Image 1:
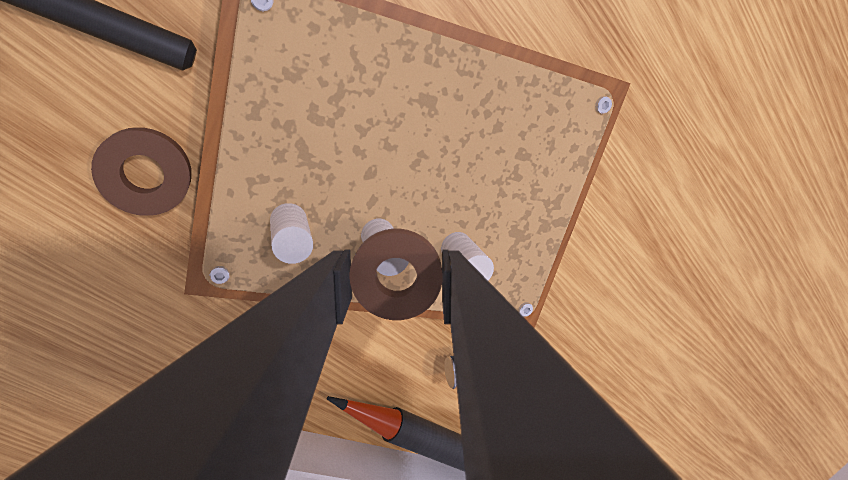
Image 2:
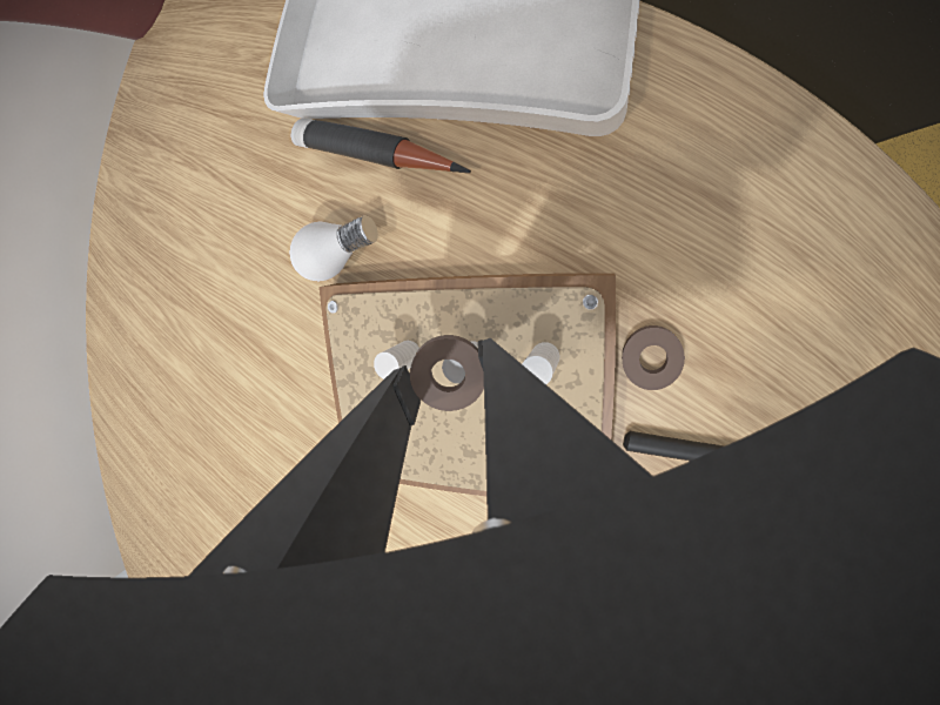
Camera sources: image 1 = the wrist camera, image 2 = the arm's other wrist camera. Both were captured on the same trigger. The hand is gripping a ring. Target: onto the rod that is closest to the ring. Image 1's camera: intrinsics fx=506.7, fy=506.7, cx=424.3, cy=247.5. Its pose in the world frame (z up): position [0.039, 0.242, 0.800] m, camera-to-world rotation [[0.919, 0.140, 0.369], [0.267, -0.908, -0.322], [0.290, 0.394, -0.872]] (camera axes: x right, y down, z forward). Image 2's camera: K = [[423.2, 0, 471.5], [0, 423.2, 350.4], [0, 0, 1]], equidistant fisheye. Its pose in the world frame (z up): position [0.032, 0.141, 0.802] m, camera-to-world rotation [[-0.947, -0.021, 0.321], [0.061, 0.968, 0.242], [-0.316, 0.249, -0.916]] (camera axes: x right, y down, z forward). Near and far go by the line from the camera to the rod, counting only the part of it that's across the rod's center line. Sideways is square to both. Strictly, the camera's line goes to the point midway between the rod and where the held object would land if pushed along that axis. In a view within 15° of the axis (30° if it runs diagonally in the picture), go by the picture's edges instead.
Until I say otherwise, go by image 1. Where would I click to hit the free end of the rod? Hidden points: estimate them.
(391, 259)
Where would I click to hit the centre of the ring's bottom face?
(397, 271)
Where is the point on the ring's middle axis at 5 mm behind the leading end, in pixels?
(396, 277)
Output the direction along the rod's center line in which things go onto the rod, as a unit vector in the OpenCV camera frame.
[-0.29, -0.39, 0.87]
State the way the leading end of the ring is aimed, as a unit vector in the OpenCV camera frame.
[0.00, -0.29, 0.96]
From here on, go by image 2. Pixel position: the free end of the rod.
(456, 369)
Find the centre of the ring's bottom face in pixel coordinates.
(448, 370)
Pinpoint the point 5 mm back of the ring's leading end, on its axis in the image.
(448, 375)
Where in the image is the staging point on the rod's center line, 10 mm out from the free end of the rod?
(446, 377)
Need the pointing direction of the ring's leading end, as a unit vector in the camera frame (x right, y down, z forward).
[0.00, -0.29, 0.96]
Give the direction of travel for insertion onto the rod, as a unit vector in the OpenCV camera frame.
[0.32, -0.25, 0.92]
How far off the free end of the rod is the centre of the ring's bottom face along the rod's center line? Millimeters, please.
6 mm
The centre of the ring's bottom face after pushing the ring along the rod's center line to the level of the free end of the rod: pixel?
(455, 365)
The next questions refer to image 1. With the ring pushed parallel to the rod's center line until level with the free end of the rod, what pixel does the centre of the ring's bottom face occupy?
(392, 262)
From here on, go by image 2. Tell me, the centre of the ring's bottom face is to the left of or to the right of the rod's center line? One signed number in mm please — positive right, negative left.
0
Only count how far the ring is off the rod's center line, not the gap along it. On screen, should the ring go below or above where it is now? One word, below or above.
below
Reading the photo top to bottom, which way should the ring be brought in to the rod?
Toward the bottom
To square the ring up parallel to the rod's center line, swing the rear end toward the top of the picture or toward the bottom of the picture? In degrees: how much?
up, 2°
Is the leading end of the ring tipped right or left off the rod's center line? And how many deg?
left, 18°
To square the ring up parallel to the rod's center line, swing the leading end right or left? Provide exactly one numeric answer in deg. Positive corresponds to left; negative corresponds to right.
-18
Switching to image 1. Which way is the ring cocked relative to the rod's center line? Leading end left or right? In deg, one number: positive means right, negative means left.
12
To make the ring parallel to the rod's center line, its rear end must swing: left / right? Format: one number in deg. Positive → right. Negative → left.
12
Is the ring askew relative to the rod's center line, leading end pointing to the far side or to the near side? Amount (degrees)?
far side, 14°
